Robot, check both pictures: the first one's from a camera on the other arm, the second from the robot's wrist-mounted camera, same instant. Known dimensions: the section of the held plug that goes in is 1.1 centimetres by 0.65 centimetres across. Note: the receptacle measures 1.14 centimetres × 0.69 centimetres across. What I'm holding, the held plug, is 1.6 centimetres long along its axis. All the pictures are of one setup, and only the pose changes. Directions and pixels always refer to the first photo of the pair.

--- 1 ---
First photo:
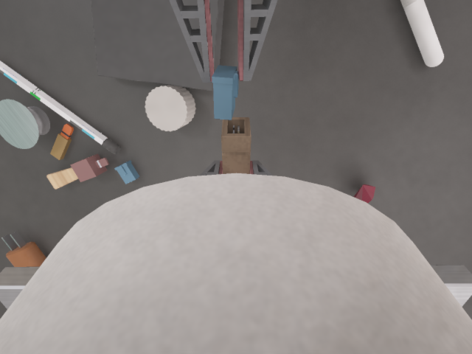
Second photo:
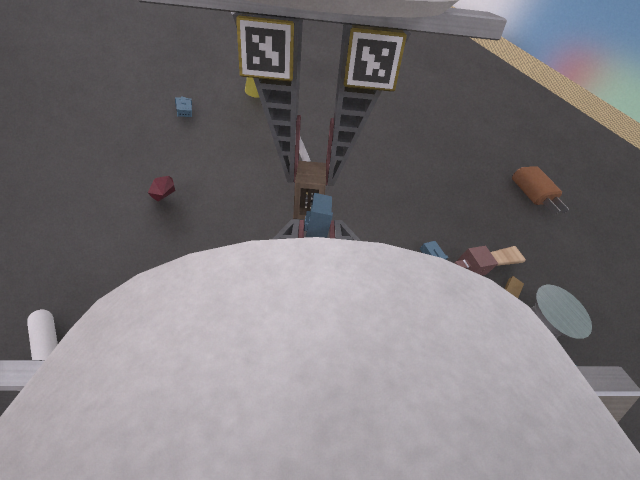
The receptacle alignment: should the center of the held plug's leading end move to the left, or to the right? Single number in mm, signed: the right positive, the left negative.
4.3
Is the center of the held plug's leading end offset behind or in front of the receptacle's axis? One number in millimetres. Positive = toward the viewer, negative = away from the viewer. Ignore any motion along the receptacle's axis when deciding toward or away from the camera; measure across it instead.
1.4
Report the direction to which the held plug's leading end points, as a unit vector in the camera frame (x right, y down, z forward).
[-0.03, 0.77, 0.64]

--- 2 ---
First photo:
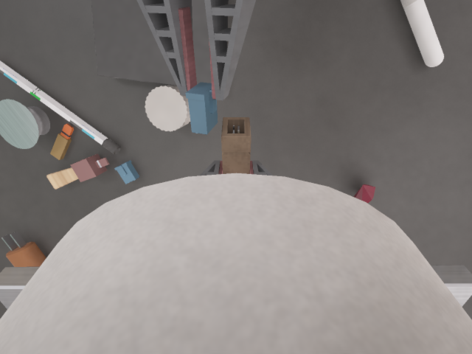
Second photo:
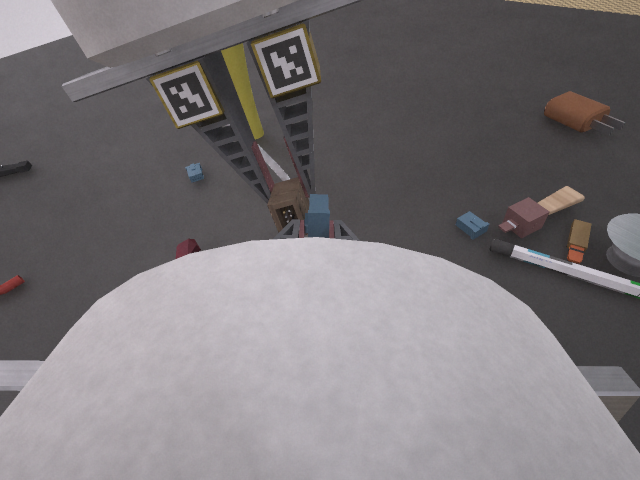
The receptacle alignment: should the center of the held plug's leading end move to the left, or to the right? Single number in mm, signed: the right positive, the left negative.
12.5
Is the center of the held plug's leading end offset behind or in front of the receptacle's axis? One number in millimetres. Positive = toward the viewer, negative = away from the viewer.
1.3
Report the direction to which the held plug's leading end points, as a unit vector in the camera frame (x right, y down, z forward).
[0.00, 0.80, 0.60]

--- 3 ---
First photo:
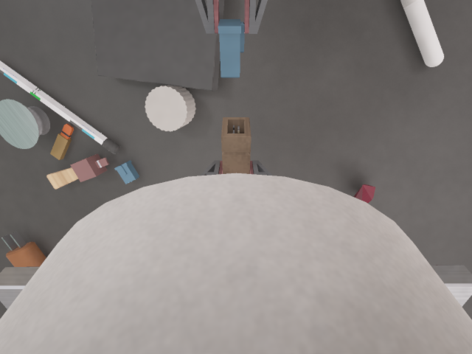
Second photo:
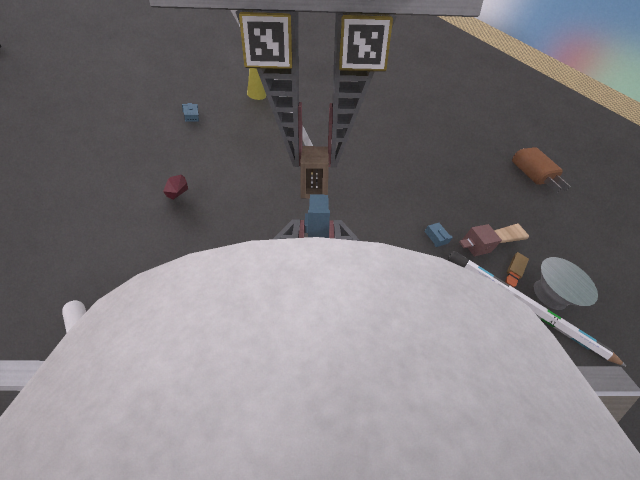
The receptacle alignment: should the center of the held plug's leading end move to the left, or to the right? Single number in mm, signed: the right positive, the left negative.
1.9
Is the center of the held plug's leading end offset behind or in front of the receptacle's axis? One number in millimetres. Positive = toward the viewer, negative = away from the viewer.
-1.7
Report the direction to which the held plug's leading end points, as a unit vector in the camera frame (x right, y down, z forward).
[0.00, 0.77, 0.64]

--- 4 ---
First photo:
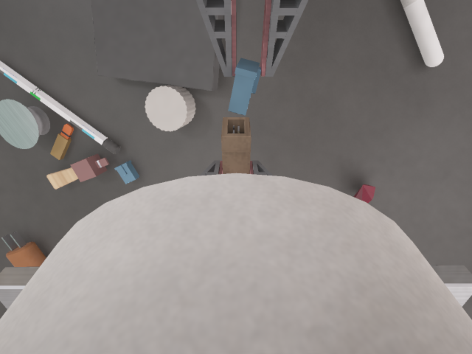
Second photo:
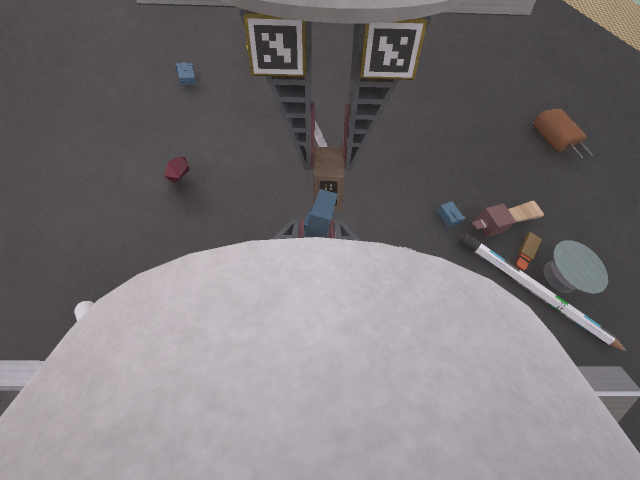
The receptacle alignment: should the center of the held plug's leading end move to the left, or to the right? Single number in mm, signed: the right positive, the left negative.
-1.0
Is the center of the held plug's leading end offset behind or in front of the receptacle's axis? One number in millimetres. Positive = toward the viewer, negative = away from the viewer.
2.3
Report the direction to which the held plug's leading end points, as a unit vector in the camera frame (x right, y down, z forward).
[-0.21, 0.76, 0.62]

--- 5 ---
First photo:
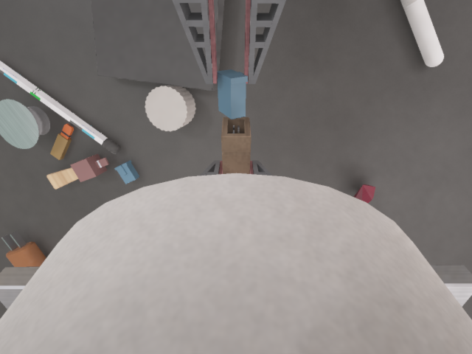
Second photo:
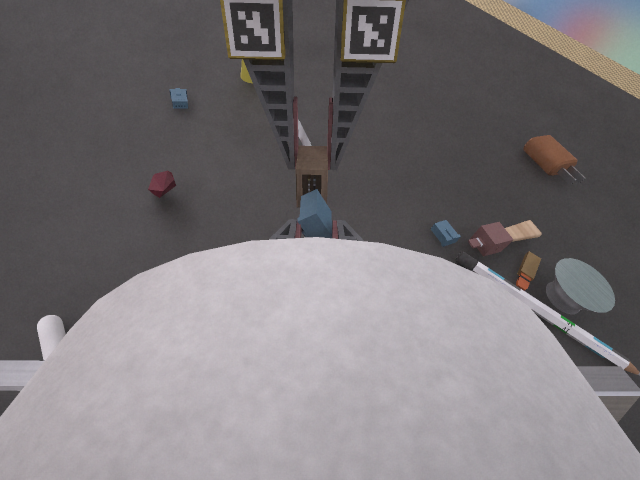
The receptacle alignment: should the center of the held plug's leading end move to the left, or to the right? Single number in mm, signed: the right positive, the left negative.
1.8
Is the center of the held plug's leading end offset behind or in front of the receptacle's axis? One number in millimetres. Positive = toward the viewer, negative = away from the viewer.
-4.0
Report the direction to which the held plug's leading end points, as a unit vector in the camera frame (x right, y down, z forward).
[0.00, 0.83, 0.56]
